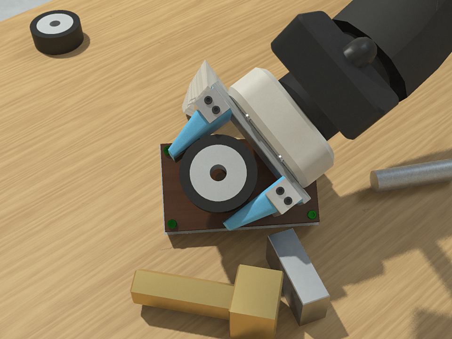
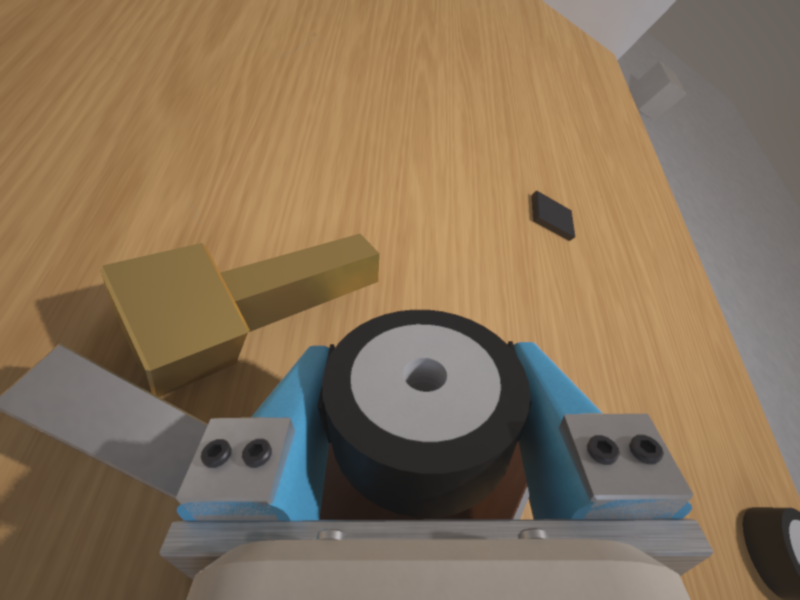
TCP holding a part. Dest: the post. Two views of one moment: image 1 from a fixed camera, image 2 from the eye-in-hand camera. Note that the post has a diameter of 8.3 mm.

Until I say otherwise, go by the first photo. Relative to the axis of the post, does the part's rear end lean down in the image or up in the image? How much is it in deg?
Up, 1°

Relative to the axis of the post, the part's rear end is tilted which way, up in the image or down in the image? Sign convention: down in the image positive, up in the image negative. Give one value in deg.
-1

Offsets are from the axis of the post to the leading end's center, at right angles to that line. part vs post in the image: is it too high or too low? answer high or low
high

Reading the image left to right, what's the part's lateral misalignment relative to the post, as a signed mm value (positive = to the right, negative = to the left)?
-1.4 mm

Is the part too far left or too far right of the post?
left
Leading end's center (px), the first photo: (219, 176)
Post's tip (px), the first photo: (221, 178)
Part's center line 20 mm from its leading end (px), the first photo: (218, 173)
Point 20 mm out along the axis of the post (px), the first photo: (221, 175)
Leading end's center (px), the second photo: (421, 423)
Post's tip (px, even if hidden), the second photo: (415, 428)
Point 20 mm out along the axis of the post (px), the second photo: (414, 384)
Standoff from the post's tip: 1.4 mm
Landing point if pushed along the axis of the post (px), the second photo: (421, 426)
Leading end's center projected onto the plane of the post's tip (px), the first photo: (219, 177)
